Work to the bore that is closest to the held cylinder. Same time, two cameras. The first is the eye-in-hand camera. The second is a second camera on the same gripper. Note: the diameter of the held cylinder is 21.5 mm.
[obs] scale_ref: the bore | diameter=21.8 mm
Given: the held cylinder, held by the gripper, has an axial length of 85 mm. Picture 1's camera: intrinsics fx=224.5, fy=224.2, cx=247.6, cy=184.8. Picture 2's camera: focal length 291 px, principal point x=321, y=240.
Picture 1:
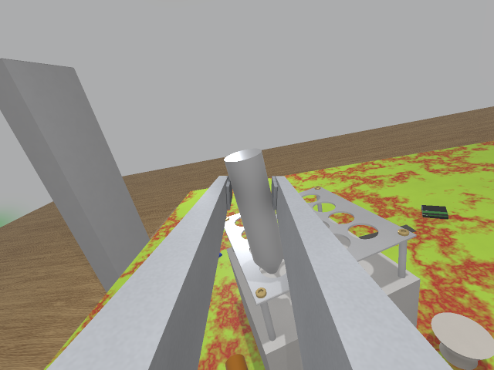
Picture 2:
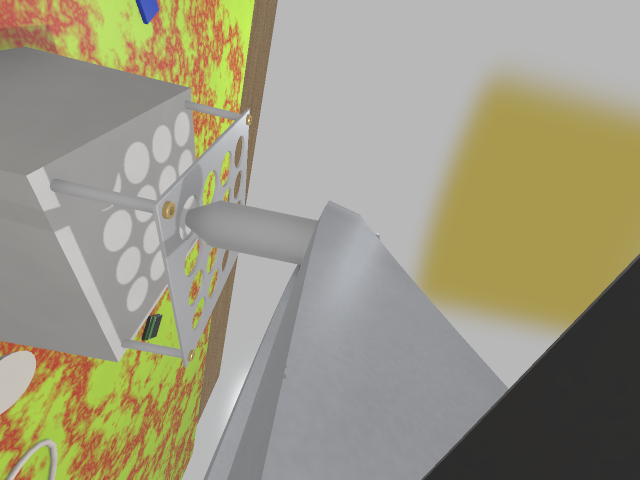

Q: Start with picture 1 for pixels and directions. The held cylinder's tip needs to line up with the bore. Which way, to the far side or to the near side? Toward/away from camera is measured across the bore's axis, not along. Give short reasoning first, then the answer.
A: Picture 1: leading end at x=272, y=269, bore at x=274, y=266
Picture 2: leading end at x=189, y=217, bore at x=190, y=217
Let g be the gap along the axis, d the offset away from picture 1's camera, and s the offset to the right in picture 1
s ≈ -2.1 mm
In picture 1 it looks -1.9 mm out along the axis: 0.75 g + 0.66 d + 0.01 s = -1.9
In picture 2 it looks -0.4 mm out along the axis: 0.94 g + 0.32 d + 0.16 s = -0.4
Solving: g = 1.5 mm, d = -4.5 mm
So: far side
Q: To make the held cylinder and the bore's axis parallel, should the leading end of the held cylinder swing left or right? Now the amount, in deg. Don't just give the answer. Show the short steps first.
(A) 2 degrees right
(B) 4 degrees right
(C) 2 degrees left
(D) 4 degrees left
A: Leading end at x=272, y=269
50 mm back along its center line: x=256, y=208
If it were straight, that would be at x=258, y=207
The difference has a component of 2.2 px left
At about 1.62 px/mm, that's 2.2 / 1.62 = 1.4 mm
Its tail end leans asin(1.4 / 50) = 2° that way, so its leading end points right
So: C
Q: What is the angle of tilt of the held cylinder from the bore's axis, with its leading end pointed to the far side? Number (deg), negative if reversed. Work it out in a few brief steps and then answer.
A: Leading end at x=272, y=269
50 mm back along its center line: x=256, y=208
If it were straight, that would be at x=258, y=207
The difference has a component of 1.0 px to the near side
At about 0.73 px/mm, that's 1.0 / 0.73 = 1.4 mm
Its tail end leans asin(1.4 / 50) = 2° that way, so its leading end points to the far side
So: 2
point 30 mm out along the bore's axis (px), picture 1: x=267, y=231
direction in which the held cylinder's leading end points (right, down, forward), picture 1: [0.23, 0.90, 0.38]
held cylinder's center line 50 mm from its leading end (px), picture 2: x=298, y=240
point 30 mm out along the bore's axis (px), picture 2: x=253, y=231
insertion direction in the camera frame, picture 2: [-0.97, -0.22, -0.07]
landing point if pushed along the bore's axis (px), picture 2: x=186, y=217
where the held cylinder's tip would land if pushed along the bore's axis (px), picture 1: x=272, y=271
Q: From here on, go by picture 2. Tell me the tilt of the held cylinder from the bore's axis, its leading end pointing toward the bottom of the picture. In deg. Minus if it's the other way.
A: 1
